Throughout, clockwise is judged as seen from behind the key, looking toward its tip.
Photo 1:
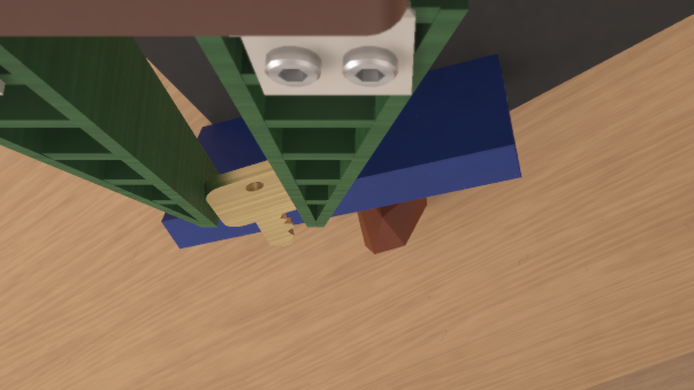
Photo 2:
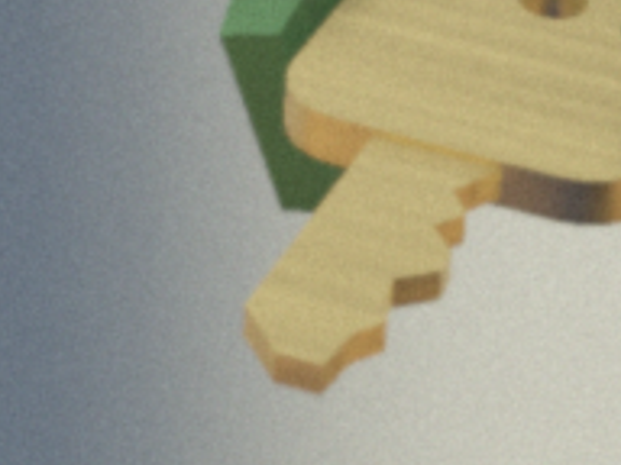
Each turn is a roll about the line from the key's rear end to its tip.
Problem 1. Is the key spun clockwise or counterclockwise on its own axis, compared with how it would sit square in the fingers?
counterclockwise
